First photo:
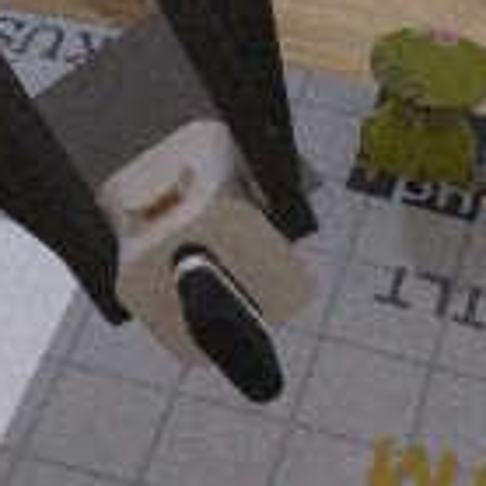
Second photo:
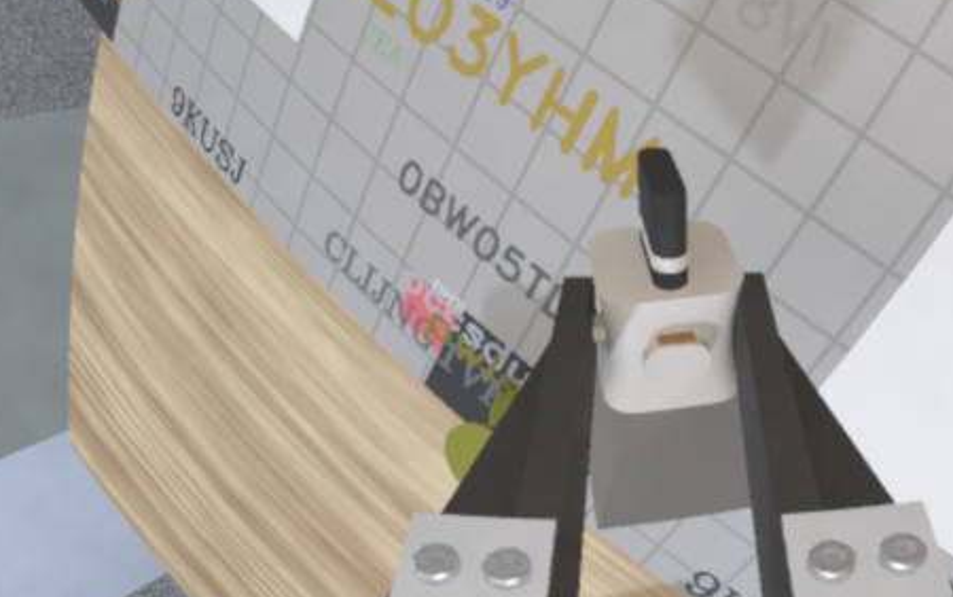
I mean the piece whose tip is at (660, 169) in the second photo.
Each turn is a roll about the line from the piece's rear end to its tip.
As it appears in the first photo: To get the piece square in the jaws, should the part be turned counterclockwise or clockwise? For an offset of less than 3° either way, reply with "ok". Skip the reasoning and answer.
Clockwise

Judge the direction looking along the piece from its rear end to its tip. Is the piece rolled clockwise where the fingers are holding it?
Yes

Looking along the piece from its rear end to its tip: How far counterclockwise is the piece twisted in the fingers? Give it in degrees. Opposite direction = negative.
-9
